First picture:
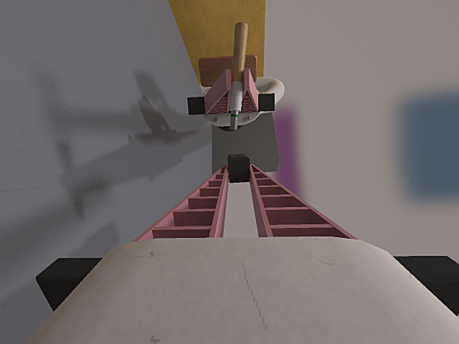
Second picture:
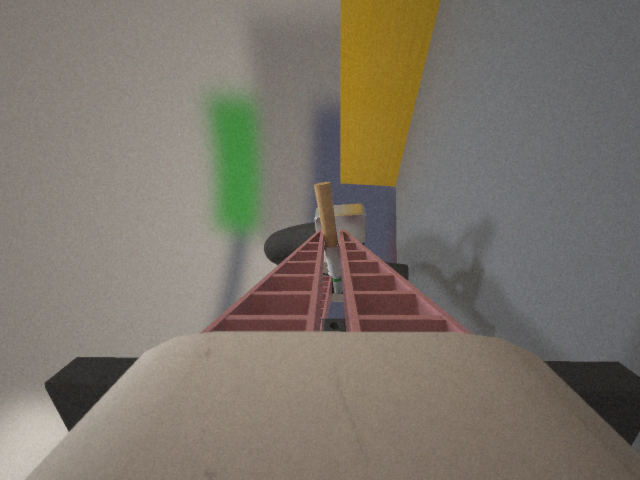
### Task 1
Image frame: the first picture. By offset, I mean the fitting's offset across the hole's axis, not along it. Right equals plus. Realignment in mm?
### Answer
2 mm
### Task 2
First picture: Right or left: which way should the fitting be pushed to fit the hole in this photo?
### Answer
It should be pushed to the right.
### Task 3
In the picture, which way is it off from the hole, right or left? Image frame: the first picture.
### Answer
left
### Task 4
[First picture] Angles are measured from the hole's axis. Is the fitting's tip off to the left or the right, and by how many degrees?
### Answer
The left, 7.4°
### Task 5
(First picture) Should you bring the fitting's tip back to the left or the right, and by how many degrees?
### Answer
The right, 7.4°
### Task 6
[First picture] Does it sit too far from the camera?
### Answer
No.
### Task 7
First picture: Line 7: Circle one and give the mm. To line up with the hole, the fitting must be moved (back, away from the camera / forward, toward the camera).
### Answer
Back, away from the camera, 6 mm
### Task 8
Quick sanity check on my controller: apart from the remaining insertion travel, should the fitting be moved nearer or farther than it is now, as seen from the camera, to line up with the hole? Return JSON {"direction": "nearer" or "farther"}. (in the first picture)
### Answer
{"direction": "farther"}
